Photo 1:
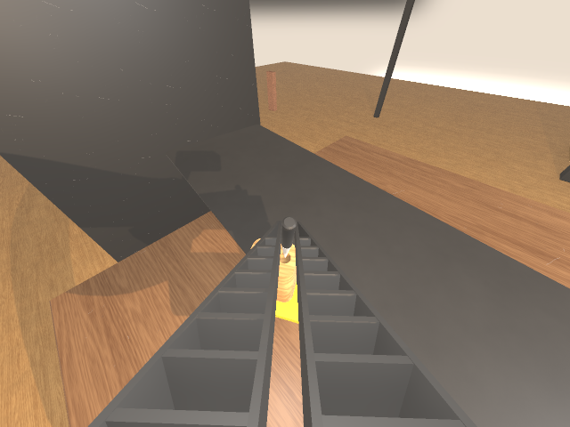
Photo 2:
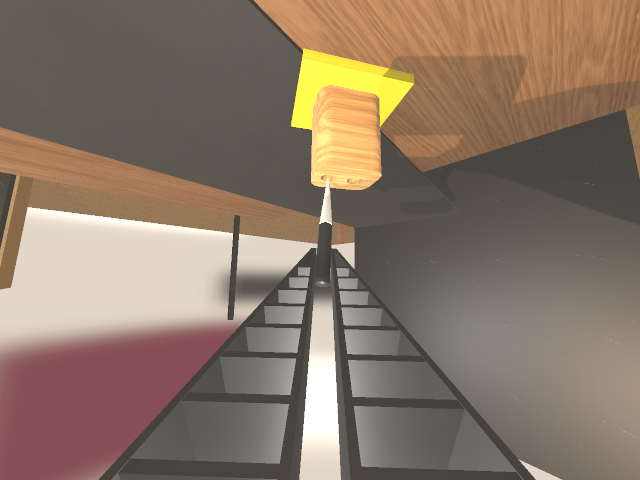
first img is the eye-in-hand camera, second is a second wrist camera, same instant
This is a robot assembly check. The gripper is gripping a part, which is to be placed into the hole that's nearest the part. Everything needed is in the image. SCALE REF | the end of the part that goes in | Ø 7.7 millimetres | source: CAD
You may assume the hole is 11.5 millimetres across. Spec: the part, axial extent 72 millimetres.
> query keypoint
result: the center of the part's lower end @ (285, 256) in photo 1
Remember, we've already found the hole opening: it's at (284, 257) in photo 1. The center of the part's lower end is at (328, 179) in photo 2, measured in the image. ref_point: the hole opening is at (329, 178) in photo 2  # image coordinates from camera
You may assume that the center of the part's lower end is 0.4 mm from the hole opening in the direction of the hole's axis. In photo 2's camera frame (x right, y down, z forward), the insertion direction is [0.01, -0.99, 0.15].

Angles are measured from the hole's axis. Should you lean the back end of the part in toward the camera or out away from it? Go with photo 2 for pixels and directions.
away
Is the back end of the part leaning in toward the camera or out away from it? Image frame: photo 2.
toward
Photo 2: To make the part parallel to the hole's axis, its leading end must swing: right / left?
left
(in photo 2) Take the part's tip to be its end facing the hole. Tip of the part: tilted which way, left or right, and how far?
2° to the right
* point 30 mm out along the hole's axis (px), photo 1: (284, 236)
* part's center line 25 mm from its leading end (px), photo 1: (286, 247)
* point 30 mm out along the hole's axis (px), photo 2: (328, 222)
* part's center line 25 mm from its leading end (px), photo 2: (326, 210)
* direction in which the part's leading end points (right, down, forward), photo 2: [0.06, -0.90, 0.44]
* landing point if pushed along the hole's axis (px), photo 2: (328, 178)
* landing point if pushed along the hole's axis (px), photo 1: (285, 256)
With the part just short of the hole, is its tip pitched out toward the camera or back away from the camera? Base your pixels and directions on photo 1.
Back away from the camera
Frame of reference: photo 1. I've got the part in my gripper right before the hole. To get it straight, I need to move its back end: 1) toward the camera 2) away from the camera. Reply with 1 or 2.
2
